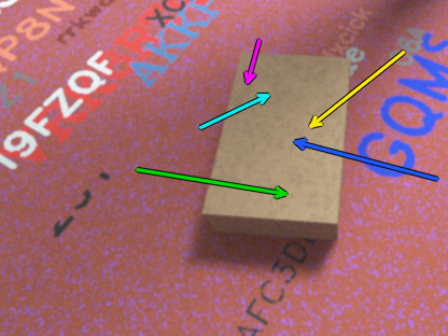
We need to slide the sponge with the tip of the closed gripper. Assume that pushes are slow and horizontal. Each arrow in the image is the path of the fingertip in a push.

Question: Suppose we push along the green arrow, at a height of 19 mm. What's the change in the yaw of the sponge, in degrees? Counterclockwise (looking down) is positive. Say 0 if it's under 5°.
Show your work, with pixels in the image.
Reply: The push goes from [137, 169] to [285, 193].
In the image, it goes mostly right.
The center of mass is at [286, 140]. Projected to the push's height, it's at [285, 134].
The push's line passes below the center of mass.
Pushing right, below the center of mass, turns it counterclockwise.
Answer: 38
